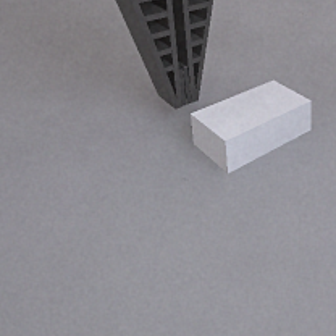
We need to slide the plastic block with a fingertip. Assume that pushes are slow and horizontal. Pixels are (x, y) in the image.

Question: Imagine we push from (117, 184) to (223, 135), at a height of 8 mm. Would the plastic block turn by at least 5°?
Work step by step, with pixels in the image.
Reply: In the image, it goes mostly right.
The center of mass is at (253, 122).
The push's line passes through the center of mass.
Pushing right, through the center of mass, slides it with almost no turn.
Answer: No
